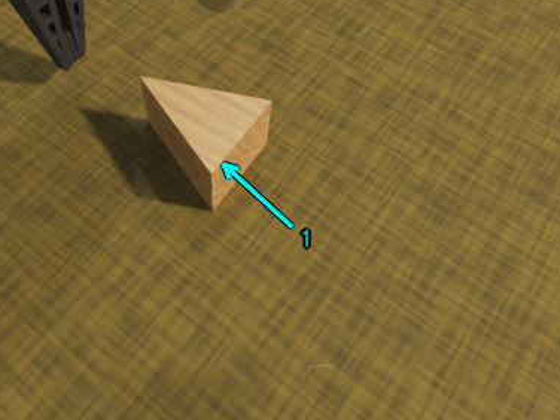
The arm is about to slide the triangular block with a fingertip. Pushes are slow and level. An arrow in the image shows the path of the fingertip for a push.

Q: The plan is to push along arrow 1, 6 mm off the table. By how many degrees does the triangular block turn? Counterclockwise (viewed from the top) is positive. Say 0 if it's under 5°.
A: 0
